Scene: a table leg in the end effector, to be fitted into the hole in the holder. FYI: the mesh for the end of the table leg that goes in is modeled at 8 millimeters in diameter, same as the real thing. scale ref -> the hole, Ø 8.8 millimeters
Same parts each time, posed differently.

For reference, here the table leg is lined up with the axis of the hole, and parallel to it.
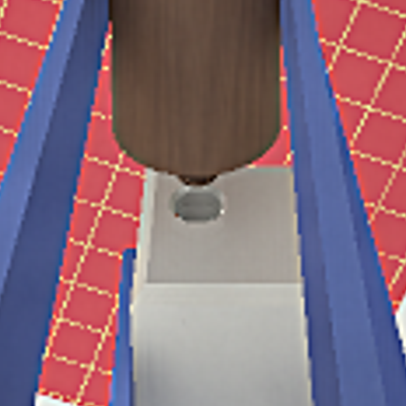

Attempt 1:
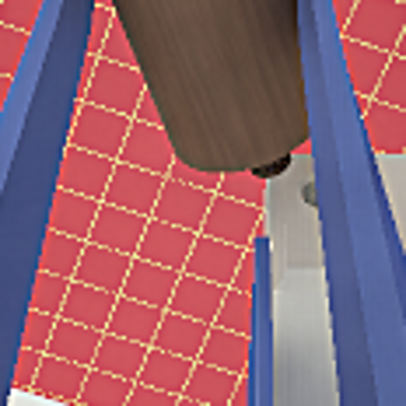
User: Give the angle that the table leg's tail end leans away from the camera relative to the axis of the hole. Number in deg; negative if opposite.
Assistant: -3
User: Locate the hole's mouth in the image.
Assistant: (326,189)
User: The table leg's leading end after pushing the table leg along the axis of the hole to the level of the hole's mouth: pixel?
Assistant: (271,188)

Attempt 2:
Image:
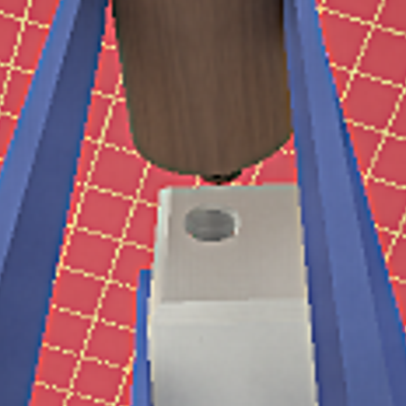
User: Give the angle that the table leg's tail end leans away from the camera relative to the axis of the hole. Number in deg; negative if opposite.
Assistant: -2
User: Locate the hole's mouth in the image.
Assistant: (212,221)
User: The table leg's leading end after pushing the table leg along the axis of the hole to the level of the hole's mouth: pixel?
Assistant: (223,221)

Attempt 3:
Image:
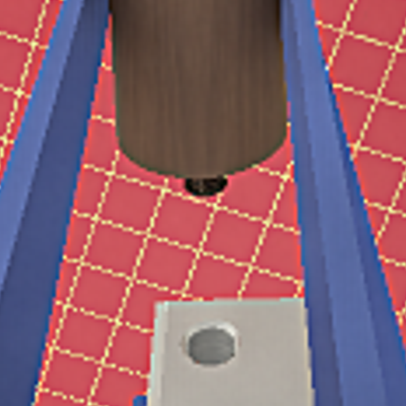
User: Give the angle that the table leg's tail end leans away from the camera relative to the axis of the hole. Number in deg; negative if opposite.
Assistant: 0
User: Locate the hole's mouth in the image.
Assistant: (211,342)
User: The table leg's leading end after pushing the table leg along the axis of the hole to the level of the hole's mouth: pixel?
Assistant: (210,295)

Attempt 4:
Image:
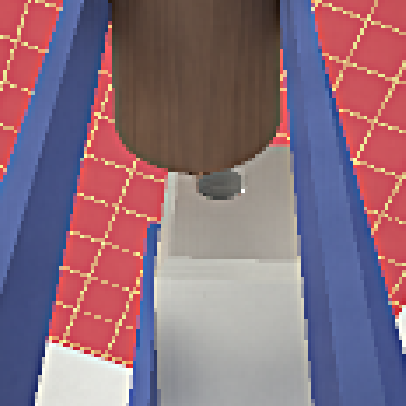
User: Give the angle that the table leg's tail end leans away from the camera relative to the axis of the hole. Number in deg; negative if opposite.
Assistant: -2
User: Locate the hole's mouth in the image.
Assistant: (221,179)
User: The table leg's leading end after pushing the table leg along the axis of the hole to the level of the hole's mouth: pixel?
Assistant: (199,189)

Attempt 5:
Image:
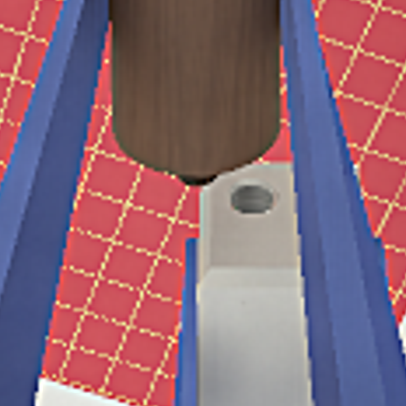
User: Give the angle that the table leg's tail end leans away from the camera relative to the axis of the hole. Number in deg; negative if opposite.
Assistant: 0
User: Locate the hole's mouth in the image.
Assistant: (252,195)
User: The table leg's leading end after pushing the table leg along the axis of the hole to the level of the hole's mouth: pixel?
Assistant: (198,251)

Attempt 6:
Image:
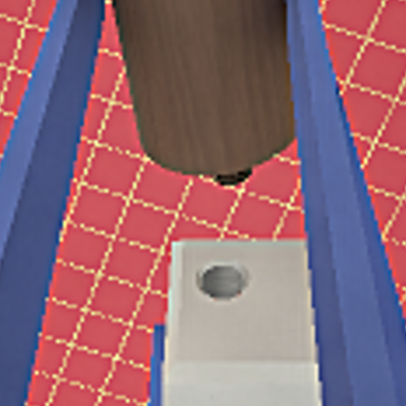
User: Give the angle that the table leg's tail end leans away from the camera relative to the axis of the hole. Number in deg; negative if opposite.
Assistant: 0
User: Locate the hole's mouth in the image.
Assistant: (222,278)
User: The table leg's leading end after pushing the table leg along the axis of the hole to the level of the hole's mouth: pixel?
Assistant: (231,293)
